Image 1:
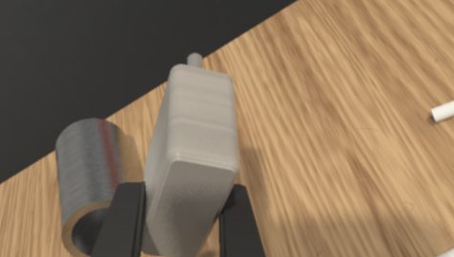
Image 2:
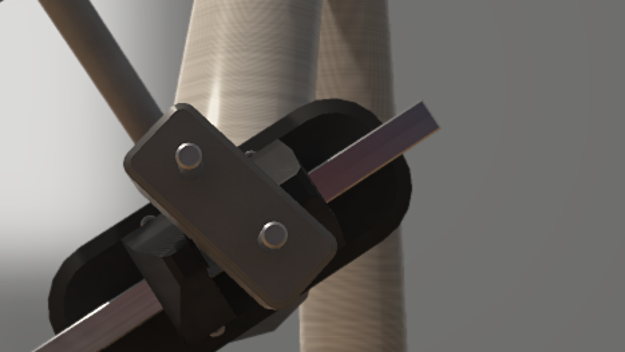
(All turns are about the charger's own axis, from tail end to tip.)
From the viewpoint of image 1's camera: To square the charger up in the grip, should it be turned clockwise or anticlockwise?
Anticlockwise
